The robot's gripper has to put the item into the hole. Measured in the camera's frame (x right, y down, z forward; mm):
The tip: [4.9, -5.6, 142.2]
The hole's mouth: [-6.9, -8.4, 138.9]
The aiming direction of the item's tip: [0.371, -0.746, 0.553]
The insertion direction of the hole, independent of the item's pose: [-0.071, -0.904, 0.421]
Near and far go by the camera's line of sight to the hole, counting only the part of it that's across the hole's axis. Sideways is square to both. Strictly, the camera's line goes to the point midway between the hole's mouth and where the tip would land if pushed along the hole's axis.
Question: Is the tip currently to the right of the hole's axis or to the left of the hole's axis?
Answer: right
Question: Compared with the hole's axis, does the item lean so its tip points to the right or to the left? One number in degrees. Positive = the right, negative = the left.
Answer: 25
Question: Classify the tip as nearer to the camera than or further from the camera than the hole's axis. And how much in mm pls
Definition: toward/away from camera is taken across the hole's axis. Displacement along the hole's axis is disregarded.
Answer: further, 4.5 mm
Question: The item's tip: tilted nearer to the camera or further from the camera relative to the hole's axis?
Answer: further
